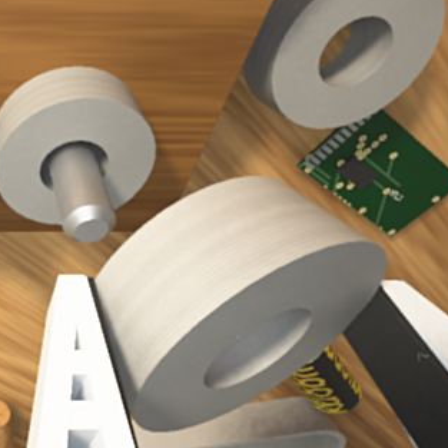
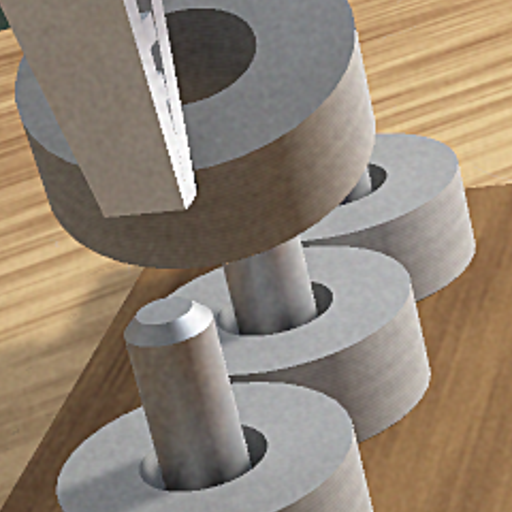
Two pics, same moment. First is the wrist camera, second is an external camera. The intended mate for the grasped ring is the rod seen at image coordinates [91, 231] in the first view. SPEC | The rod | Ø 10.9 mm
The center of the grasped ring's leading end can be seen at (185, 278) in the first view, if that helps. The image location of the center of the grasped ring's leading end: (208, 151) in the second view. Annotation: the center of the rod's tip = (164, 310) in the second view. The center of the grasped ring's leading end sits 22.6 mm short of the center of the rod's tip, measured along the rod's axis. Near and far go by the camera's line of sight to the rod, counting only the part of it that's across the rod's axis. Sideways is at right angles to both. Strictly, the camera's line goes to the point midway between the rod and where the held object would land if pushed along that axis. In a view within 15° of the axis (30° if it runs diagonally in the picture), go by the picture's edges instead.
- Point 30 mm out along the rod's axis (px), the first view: (128, 364)
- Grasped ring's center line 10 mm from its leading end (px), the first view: (234, 328)
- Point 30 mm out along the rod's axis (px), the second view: (103, 79)
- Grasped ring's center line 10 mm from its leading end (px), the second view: (189, 84)
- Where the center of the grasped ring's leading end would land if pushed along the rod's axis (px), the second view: (252, 330)
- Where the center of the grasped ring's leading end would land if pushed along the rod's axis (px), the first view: (144, 183)
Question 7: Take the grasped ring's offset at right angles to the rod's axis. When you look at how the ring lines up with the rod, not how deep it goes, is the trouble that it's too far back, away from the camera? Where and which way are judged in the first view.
No
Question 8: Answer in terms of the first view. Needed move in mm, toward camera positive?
-8.1 mm
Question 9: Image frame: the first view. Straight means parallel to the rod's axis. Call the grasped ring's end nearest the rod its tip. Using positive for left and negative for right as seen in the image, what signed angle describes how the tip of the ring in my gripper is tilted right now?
19°
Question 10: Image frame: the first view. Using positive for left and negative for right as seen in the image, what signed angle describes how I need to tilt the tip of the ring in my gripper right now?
-19°
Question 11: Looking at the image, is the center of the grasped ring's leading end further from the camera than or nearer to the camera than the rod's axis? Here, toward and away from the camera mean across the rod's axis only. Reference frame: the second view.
Nearer
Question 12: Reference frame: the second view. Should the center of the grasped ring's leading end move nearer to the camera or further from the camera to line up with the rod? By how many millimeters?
11.3 mm further
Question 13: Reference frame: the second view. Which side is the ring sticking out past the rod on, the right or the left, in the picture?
right
